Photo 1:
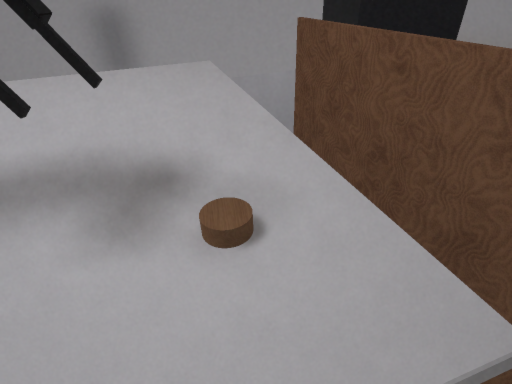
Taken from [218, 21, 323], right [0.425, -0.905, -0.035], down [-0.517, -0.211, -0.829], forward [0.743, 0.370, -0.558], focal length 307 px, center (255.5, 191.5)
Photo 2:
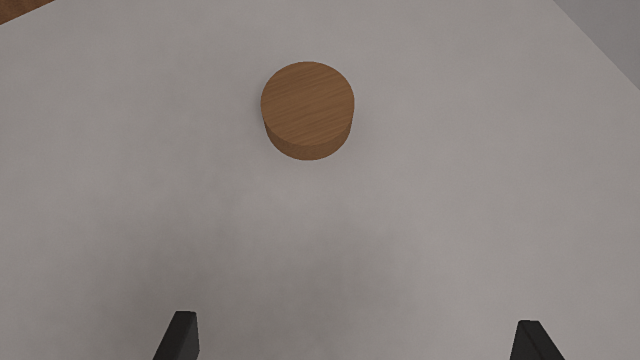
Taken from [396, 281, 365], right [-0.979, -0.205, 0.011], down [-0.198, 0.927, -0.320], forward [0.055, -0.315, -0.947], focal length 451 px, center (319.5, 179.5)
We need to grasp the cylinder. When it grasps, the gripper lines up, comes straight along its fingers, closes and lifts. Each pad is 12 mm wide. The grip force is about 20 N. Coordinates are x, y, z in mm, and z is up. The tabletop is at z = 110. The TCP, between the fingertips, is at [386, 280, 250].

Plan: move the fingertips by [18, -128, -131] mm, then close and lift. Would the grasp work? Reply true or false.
false
